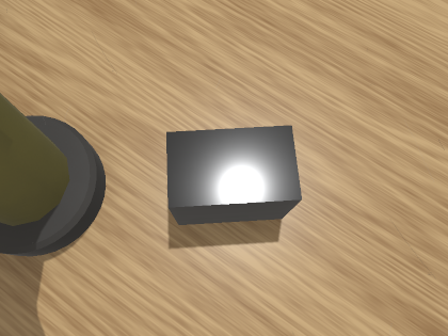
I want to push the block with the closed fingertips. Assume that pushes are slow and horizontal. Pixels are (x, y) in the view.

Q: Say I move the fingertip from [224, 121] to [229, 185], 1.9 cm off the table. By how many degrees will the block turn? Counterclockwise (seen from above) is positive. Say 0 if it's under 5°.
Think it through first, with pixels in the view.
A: In the view, it goes mostly down.
The center of mass is at [229, 179].
The push's line passes through the center of mass.
Pushing down, through the center of mass, slides it with almost no turn.
Answer: 0
